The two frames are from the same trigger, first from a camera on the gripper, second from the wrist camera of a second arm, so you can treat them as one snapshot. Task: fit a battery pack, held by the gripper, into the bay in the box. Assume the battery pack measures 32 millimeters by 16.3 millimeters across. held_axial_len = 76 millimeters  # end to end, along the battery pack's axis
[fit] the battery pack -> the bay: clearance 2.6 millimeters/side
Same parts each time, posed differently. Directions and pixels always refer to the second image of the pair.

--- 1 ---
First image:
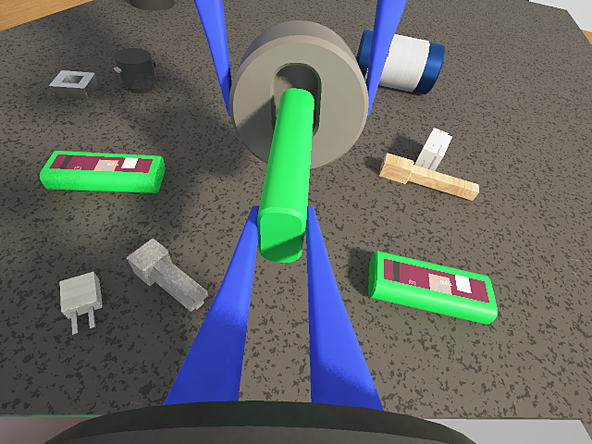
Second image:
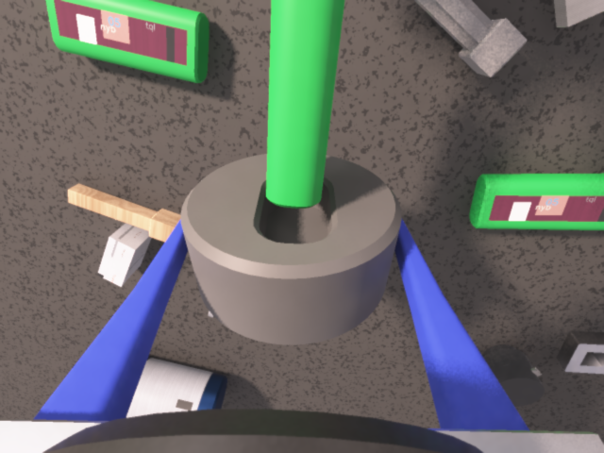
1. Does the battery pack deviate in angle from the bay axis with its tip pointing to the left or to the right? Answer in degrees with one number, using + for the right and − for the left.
-4
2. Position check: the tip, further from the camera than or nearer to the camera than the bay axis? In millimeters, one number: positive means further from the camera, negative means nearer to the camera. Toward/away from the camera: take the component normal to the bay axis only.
5
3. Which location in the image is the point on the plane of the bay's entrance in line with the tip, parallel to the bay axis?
[296, 194]
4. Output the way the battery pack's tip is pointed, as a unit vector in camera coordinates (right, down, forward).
[-0.08, 0.86, 0.50]

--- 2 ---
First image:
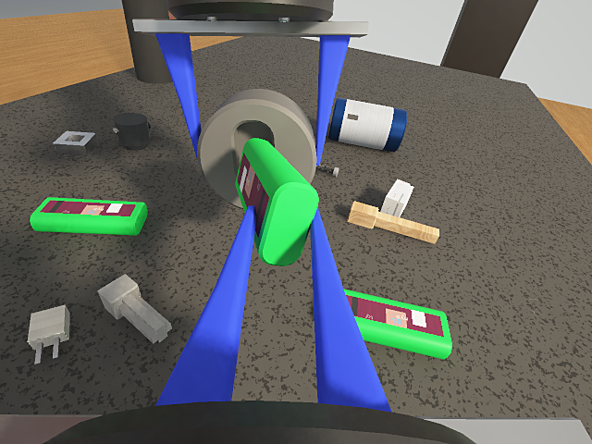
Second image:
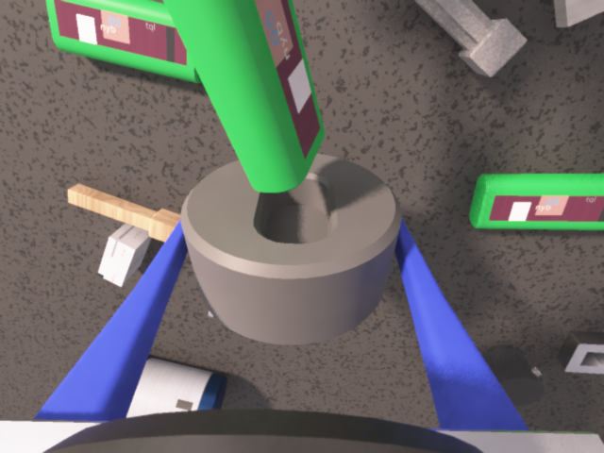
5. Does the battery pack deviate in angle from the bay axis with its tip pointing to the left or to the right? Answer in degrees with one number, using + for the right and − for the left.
16
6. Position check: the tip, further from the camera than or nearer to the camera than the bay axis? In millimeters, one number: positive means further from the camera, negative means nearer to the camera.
2
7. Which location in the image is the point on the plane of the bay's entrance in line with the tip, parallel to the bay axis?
[291, 199]
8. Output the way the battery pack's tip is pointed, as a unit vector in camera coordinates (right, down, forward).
[0.27, 0.69, 0.67]

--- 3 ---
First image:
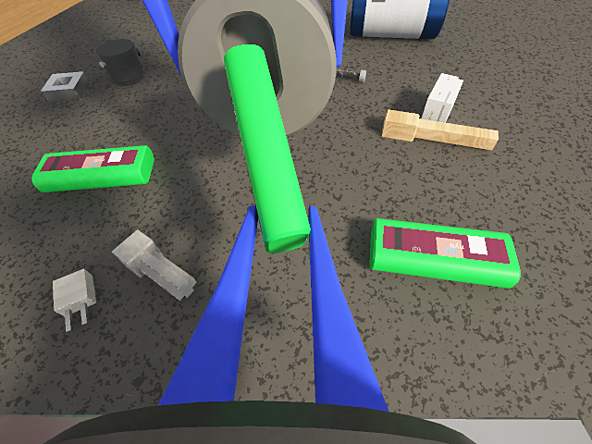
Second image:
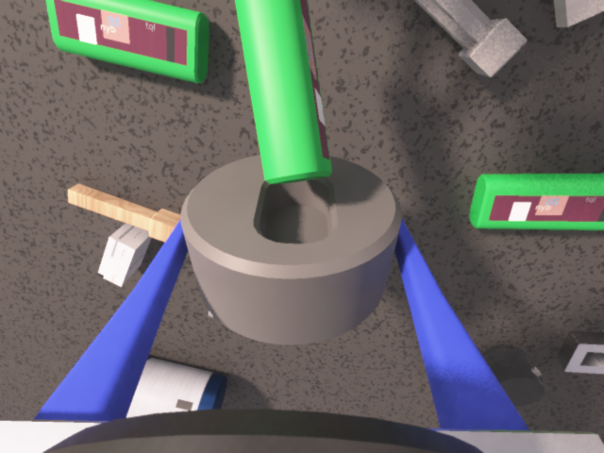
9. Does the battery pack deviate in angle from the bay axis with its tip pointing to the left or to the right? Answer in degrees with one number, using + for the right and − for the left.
9
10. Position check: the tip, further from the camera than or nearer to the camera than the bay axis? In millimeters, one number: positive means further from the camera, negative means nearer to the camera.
0
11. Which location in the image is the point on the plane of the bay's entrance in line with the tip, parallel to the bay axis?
[302, 202]
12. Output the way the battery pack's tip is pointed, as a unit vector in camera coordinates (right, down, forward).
[0.15, 0.98, 0.11]

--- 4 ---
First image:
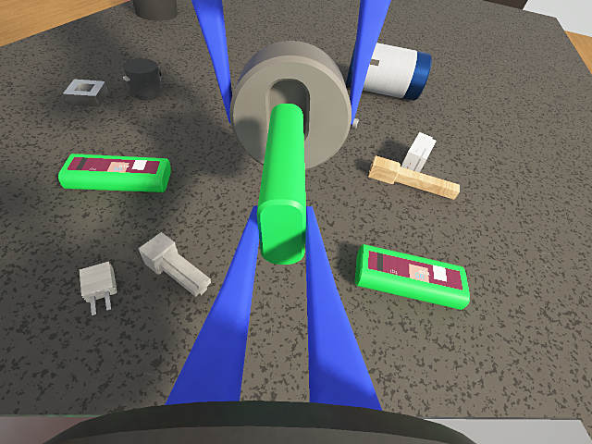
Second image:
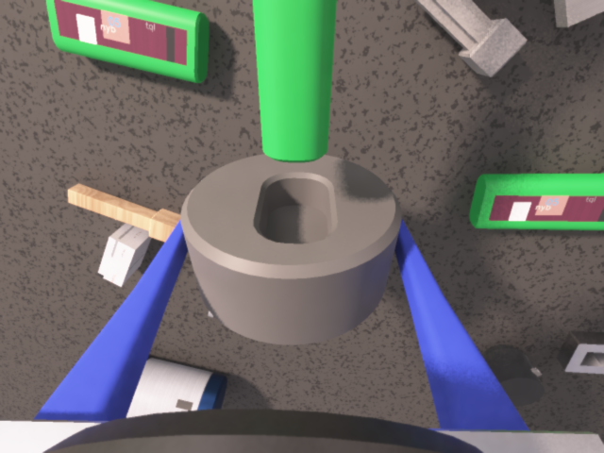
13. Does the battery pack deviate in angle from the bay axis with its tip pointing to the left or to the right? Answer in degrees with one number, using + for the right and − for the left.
0
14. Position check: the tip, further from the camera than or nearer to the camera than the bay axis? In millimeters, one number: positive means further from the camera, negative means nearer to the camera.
0
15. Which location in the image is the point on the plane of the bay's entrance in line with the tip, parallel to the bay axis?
[296, 202]
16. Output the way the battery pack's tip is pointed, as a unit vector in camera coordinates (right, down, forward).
[-0.01, 0.80, 0.61]
